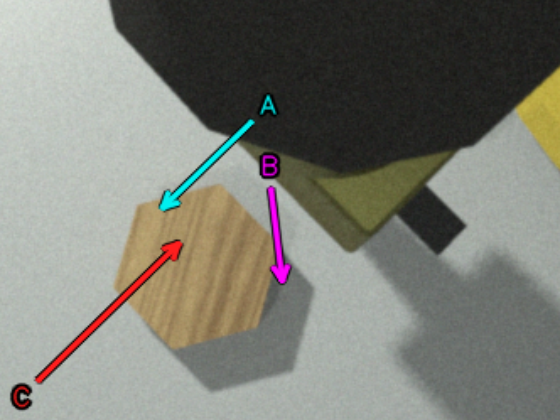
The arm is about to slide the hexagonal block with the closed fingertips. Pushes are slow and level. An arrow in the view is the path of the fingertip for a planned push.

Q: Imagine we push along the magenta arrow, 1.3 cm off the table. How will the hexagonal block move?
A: It slides, and turns clockwise by about 25° (seen from above).
